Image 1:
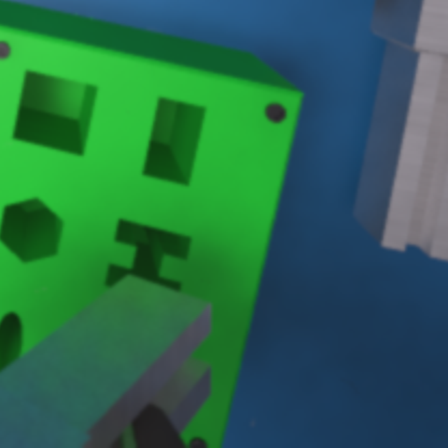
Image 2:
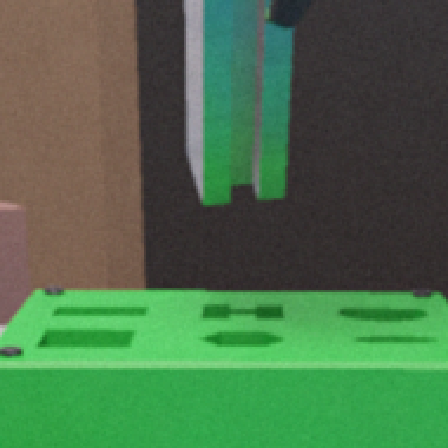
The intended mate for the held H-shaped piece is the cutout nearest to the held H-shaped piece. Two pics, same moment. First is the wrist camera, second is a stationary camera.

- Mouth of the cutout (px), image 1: (147, 261)
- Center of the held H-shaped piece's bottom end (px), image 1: (168, 331)
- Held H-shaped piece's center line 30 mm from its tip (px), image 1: (93, 406)
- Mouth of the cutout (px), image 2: (243, 312)
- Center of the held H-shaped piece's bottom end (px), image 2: (235, 175)
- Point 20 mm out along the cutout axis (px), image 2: (241, 215)
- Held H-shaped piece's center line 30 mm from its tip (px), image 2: (237, 45)
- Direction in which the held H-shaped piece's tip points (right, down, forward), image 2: [-0.09, 0.59, 0.80]
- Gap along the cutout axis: 28 mm
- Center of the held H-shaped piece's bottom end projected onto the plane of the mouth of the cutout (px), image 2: (237, 312)
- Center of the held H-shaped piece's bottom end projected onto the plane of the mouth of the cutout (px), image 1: (147, 256)
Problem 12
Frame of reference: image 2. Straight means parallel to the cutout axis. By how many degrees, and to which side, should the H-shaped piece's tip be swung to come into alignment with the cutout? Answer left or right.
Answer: 2 degrees, right
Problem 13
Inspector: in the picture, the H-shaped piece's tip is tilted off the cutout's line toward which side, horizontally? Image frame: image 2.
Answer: Left
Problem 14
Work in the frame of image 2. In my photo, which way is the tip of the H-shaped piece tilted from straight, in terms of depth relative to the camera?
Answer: Away from the camera
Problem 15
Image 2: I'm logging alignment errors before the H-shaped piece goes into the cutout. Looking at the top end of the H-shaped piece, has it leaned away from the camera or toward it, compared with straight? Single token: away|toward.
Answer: toward
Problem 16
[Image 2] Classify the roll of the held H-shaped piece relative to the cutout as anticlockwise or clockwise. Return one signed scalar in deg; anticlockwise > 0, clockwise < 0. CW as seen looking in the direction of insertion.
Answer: 12
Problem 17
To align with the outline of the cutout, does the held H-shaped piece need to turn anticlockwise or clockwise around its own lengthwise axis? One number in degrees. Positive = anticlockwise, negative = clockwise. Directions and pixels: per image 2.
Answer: -12
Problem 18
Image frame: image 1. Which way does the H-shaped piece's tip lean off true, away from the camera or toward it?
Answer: Away
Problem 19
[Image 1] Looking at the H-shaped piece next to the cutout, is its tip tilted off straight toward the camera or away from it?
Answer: Its tip is tilted off away from the camera.
